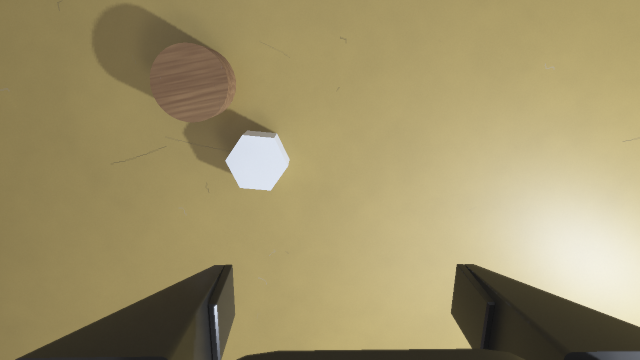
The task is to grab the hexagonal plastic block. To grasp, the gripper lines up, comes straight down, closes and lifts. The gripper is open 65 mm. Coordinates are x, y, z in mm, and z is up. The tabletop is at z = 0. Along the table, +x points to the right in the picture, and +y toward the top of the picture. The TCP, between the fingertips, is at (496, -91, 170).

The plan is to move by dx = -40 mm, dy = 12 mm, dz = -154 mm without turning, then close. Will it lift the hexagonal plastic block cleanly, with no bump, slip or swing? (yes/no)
yes
